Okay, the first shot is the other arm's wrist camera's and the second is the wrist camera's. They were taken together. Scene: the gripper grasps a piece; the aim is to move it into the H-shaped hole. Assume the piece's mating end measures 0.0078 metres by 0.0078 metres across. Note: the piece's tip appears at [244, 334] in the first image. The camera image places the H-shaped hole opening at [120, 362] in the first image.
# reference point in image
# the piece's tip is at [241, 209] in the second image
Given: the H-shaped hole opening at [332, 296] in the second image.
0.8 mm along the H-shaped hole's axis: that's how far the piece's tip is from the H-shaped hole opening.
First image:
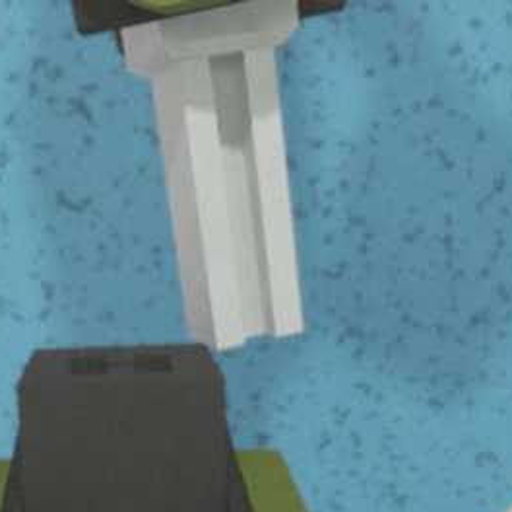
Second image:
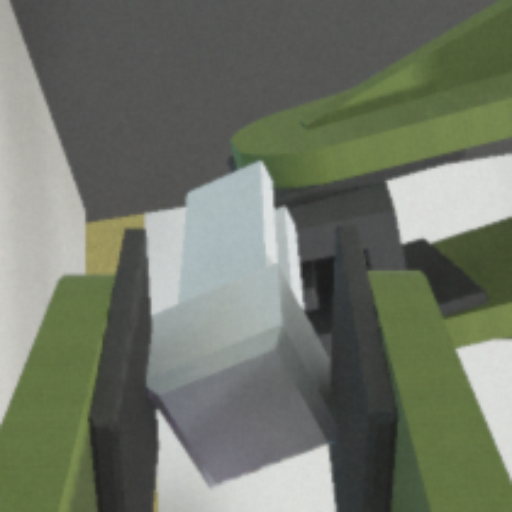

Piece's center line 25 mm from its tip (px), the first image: [204, 26]
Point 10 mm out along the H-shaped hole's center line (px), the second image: [338, 339]
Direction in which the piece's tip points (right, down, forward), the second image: [-0.01, -0.49, 0.87]
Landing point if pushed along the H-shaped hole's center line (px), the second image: [241, 207]
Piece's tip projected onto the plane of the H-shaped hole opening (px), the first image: [243, 342]
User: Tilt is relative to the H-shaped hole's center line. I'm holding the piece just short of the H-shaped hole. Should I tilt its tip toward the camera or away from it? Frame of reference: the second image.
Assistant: Away from the camera.
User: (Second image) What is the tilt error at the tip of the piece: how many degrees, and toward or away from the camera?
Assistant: 8° toward the camera
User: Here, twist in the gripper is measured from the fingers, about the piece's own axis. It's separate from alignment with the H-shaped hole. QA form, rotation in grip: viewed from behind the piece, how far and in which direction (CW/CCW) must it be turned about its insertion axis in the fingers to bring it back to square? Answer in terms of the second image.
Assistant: 25° CW
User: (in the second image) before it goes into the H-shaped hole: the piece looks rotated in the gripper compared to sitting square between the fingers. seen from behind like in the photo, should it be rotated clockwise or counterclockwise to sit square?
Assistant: clockwise
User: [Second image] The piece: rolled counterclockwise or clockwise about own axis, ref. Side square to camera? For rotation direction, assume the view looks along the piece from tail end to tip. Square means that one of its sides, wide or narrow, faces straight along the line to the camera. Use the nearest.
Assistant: Counterclockwise
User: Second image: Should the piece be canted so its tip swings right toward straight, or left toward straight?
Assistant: Right
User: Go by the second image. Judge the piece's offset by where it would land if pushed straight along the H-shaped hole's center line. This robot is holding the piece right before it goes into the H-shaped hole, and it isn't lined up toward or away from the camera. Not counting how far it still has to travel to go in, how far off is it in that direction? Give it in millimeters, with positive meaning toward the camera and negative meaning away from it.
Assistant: +9.8 mm
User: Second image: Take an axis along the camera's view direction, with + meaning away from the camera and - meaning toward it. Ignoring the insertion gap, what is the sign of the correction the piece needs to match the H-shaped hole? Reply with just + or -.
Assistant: +
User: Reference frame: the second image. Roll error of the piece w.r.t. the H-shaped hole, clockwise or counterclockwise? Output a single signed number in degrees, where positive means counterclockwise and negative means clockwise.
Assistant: 13
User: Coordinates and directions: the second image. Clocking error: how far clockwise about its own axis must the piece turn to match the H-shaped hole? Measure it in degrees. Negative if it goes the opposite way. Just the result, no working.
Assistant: 13
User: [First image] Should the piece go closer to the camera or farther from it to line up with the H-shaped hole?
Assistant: Closer
